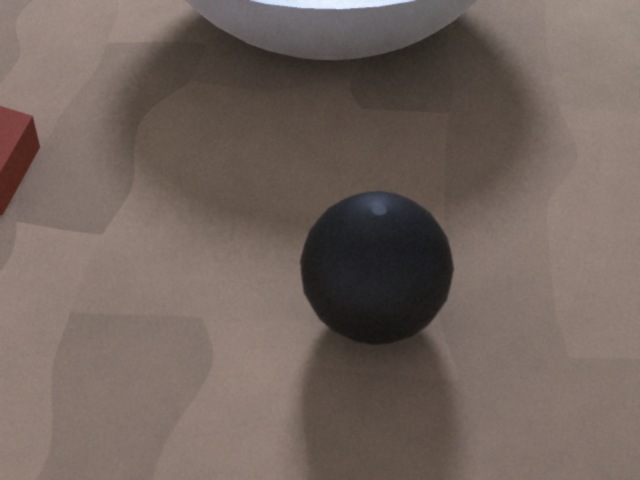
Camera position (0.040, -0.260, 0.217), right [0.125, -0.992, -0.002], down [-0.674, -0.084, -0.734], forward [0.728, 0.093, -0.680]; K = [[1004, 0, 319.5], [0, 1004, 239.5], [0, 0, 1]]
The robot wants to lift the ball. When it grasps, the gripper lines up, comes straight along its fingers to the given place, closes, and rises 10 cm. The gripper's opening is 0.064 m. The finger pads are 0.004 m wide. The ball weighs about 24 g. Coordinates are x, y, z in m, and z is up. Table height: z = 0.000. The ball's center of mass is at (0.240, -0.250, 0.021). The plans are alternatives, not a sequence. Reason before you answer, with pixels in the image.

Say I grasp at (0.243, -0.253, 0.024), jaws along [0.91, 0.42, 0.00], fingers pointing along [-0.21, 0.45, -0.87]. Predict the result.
Open fingertips: (350, 185) and (433, 337)
Their height above the table: 0.024 m
Way in: clear.
The fingers overlap it by 0.017 m from their tips.
Width at the pads: 0.040 m
Once gripped, the pads press on it about 15° from head-on.
Weight: about 24 g
Center of mass: (376, 267)
The pads can hold that.
Answer: It's held firmly, and lifts cleanly.

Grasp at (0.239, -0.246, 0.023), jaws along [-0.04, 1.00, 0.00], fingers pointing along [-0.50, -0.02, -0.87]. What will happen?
Open fingertips: (245, 259) and (476, 272)
Their height above the table: 0.023 m
Way in: clear.
The fingers overlap it by 0.020 m from their tips.
Width at the pads: 0.042 m
Once gripped, the pads press on it about 5° from head-on.
Weight: about 24 g
Center of mass: (376, 267)
The pads can hold that.
Answer: It's held firmly, and lifts cleanly.

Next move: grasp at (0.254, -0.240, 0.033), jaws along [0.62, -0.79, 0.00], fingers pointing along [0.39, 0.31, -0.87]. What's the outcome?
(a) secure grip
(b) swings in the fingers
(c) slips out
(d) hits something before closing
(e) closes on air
Open fingertips: (246, 239) and (438, 163)
Their height above the table: 0.033 m
Way in: clear.
The fingers overlap it by 0.008 m from their tips.
They meet a corner or a slope.
That's too steep for friction to hold.
Answer: c

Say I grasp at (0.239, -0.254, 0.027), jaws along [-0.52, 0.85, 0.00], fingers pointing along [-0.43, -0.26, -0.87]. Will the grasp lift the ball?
Open fingertips: (283, 293) and (492, 226)
Their height above the table: 0.027 m
Way in: clear.
The fingers overlap it by 0.018 m from their tips.
Width at the pads: 0.040 m
Once gripped, the pads press on it about 10° from head-on.
Weight: about 24 g
Center of mass: (376, 267)
The pads can hold that.
Answer: Yes

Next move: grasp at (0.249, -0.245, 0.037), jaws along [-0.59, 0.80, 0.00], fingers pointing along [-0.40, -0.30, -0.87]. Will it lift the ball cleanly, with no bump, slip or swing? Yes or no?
Open fingertips: (260, 241) and (460, 167)
Their height above the table: 0.037 m
Way in: clear.
The fingers overlap it by 0.002 m from their tips.
They meet a corner or a slope.
That's too steep for friction to hold.
Answer: No
